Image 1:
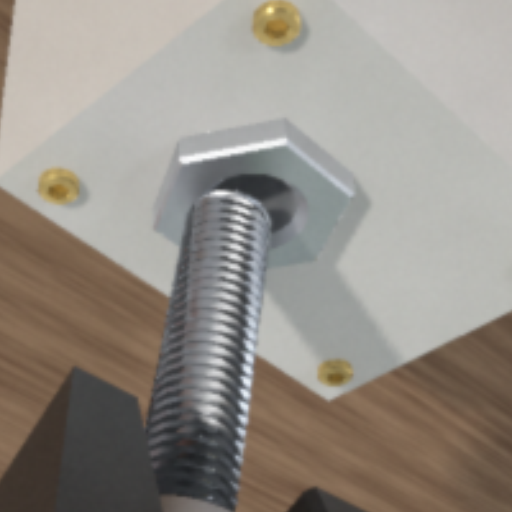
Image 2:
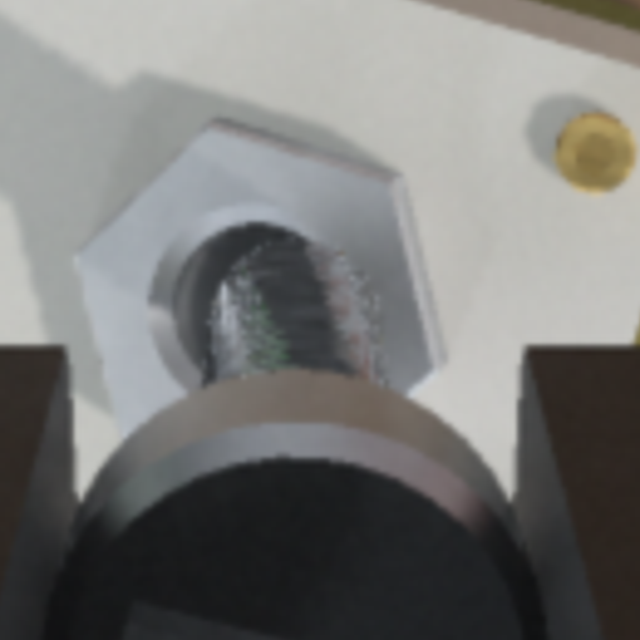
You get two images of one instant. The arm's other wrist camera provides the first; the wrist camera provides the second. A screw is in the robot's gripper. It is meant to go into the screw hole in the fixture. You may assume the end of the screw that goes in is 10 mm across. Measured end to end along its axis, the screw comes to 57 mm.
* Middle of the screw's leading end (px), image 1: (228,223)
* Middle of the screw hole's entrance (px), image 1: (251,214)
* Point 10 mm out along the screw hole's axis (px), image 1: (253,281)
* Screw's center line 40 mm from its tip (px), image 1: (185,491)
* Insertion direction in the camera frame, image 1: [0.03, -0.84, 0.54]
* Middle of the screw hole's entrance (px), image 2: (254,312)
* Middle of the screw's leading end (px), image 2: (295,318)
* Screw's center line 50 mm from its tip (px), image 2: (295,611)
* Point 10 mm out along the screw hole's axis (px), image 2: (219,338)
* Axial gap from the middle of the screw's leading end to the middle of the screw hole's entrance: 2.6 mm
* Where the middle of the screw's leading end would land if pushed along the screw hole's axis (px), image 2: (303,311)
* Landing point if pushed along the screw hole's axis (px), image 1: (228,206)
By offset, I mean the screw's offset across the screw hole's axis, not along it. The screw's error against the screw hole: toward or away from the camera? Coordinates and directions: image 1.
Toward
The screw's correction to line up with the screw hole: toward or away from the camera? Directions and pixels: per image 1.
Away
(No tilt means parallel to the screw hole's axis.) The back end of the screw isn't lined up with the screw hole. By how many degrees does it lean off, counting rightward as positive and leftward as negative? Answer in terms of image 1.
-6°
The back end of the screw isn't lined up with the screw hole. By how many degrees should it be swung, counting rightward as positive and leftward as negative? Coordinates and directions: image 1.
+6°
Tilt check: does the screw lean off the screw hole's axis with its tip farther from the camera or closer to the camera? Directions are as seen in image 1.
Farther
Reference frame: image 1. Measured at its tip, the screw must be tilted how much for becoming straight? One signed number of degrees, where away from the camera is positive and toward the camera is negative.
-10°
